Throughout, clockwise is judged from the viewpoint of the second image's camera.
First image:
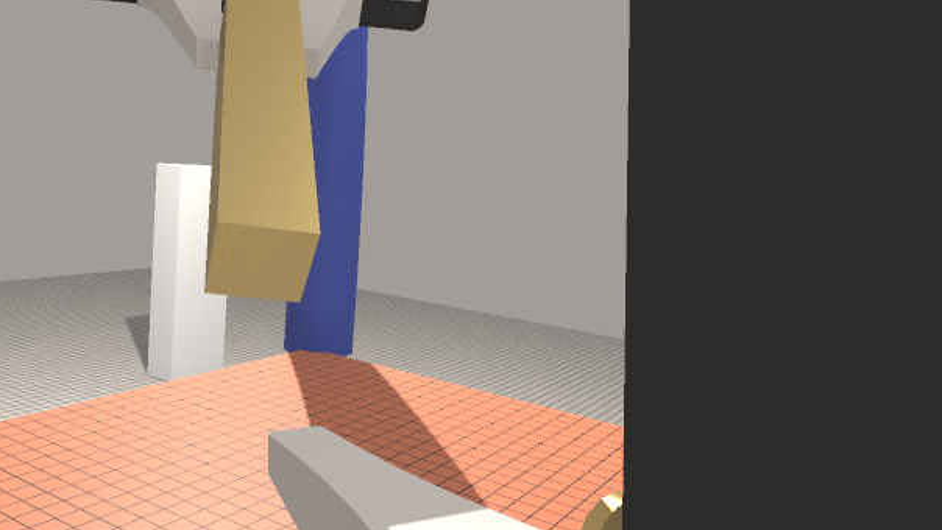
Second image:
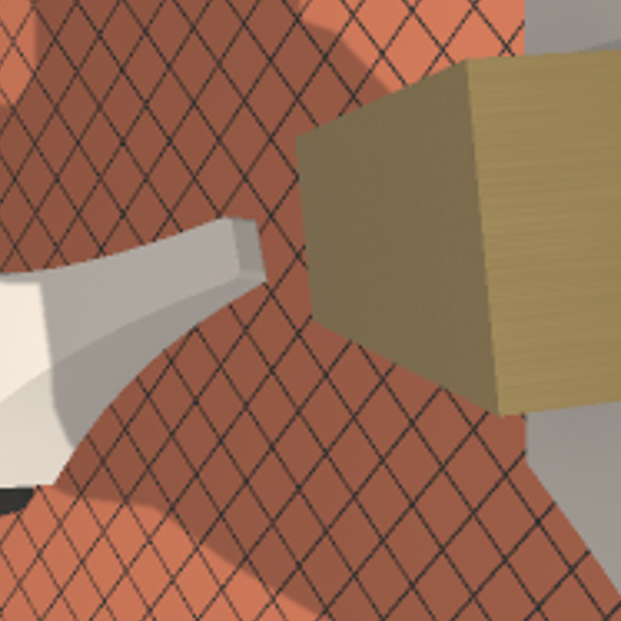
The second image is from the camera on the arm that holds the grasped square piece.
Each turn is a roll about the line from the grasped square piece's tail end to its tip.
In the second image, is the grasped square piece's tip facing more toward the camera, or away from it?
away
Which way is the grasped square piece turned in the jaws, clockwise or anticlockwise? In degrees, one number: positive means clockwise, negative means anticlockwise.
-5
